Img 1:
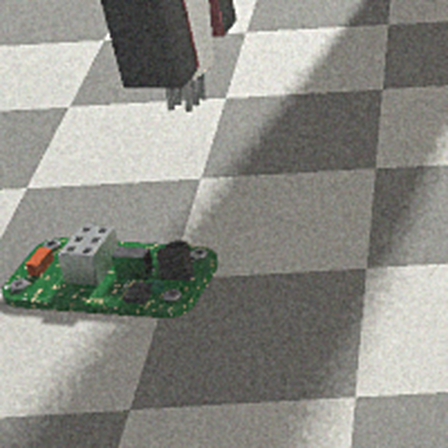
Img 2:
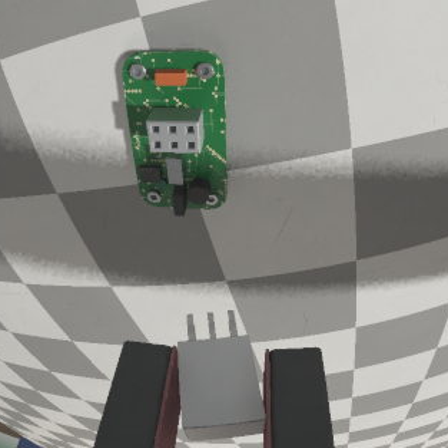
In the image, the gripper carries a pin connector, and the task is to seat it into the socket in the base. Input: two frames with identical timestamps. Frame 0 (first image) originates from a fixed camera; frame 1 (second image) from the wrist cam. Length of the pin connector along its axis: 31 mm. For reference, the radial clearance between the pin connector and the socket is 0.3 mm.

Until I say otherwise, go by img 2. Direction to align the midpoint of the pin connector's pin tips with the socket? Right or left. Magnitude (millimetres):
left, 19.8 mm

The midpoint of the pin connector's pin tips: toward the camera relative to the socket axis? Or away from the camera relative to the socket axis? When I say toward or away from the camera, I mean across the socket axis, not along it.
away

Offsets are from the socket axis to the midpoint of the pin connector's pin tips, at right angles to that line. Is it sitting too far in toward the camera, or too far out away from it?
Too far out away from it

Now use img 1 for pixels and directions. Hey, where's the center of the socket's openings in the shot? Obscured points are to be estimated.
[86, 239]

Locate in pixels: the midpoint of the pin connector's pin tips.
[187, 104]

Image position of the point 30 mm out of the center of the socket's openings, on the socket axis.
[63, 147]

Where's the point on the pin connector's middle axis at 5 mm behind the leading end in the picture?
[185, 87]

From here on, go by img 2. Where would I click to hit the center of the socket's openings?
[173, 137]

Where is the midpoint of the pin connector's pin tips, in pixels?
[211, 319]

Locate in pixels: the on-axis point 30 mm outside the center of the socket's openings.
[148, 202]

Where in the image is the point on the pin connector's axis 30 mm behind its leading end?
[225, 428]

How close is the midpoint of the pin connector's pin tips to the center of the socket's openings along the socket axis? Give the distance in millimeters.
37.9 mm

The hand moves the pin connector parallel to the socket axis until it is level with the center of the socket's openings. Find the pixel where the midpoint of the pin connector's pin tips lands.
[220, 223]

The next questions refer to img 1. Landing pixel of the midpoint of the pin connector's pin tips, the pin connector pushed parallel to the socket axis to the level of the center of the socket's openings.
[209, 221]
